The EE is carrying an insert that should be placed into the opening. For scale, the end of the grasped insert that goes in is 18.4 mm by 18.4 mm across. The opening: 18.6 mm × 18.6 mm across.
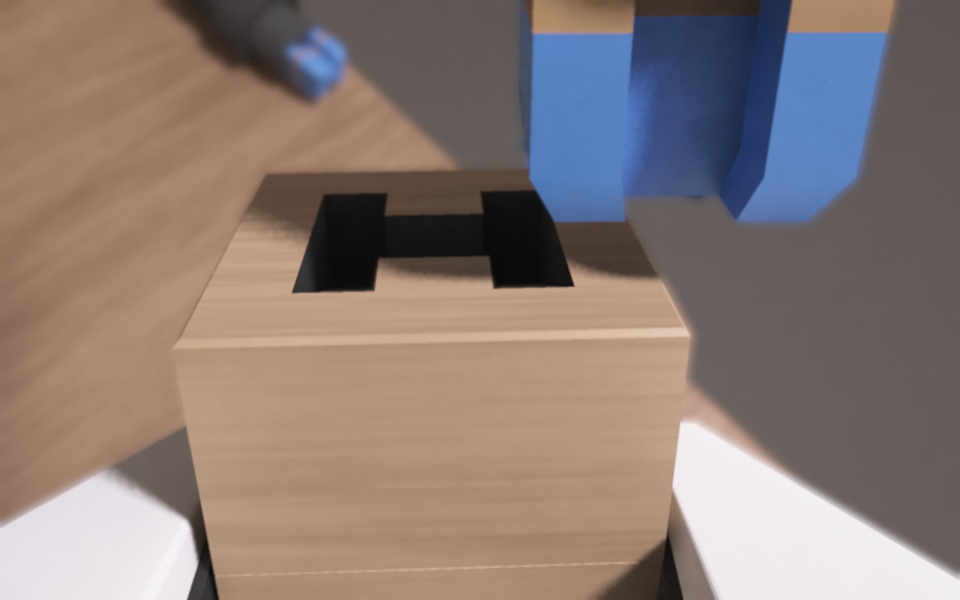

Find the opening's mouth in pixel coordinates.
(434, 234)

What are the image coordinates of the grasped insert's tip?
(657, 179)

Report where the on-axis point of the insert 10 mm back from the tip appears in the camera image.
(672, 26)

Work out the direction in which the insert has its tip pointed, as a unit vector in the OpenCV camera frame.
[0.01, 0.89, 0.46]

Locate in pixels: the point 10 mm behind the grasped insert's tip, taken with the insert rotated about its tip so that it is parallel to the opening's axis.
(672, 26)

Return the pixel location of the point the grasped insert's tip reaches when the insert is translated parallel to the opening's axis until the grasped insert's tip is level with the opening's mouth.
(650, 258)

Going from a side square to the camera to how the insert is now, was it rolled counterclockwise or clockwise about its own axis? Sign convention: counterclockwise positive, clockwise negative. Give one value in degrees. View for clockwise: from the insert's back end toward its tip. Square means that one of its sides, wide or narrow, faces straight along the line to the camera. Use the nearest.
12

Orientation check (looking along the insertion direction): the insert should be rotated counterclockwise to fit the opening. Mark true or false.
True

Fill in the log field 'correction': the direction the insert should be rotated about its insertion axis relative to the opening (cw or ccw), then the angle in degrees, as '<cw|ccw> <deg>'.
ccw 3

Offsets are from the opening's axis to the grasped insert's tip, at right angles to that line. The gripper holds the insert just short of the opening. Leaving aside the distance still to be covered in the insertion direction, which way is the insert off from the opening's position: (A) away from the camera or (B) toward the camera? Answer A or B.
B

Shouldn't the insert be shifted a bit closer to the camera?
No

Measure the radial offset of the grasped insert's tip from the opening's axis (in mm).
16
